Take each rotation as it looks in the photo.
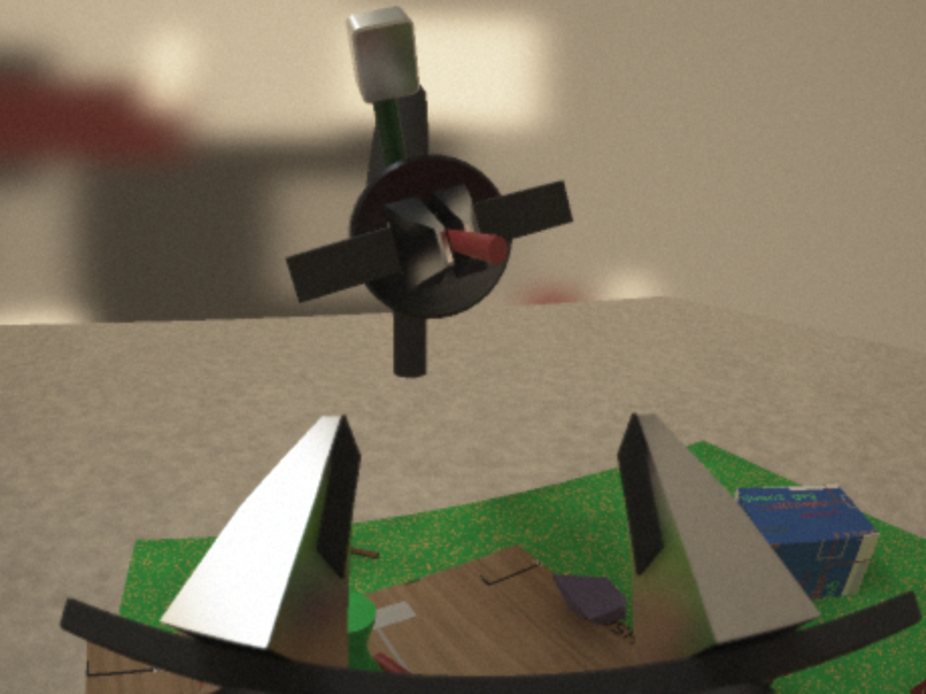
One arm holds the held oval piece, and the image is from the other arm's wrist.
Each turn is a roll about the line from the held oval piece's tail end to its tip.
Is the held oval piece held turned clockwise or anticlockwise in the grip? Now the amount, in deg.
16 degrees clockwise

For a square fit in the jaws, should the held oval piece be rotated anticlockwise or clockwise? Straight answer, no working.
Anticlockwise
